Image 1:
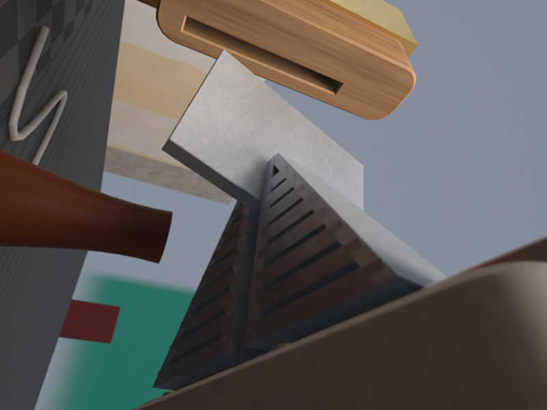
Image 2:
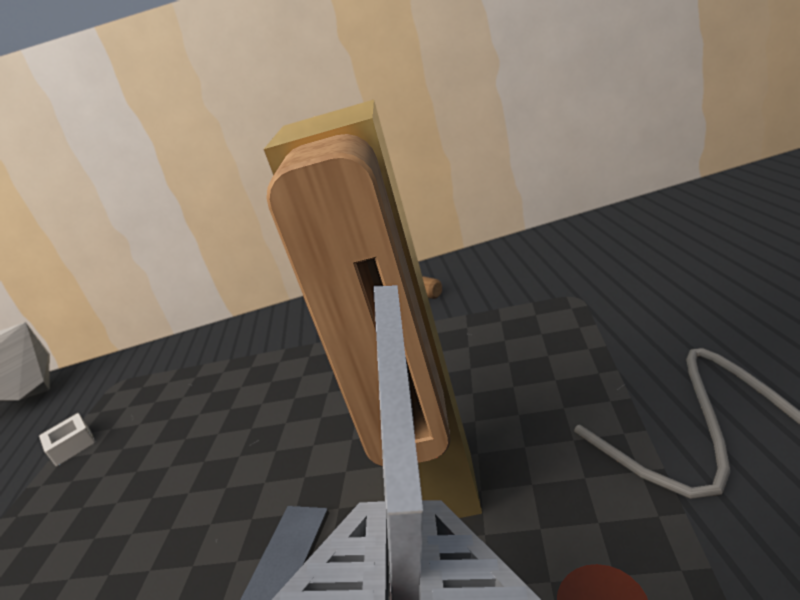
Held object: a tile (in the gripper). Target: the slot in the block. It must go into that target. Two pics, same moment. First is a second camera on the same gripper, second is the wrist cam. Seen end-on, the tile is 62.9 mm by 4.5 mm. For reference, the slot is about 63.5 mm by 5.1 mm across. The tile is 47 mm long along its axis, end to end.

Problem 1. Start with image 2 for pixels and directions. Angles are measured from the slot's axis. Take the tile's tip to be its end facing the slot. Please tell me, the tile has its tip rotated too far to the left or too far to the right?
Too far to the left.

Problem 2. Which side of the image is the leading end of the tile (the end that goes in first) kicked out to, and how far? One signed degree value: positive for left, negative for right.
2°

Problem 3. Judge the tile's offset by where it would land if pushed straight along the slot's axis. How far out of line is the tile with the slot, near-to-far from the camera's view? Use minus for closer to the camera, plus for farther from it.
-10.5 mm

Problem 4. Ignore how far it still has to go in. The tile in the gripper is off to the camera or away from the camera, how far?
To the camera, 10.5 mm.

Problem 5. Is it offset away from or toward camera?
Toward

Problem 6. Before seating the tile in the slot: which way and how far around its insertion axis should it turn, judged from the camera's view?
counterclockwise 14°

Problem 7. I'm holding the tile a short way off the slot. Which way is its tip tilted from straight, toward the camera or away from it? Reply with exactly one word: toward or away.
toward

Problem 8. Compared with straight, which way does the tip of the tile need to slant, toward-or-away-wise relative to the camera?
Away from the camera

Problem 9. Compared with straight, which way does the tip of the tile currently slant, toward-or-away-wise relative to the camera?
Toward the camera

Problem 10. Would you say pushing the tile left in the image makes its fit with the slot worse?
Yes

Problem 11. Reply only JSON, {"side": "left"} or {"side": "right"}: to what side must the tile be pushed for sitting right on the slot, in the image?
{"side": "right"}

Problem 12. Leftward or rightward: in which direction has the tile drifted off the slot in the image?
Leftward
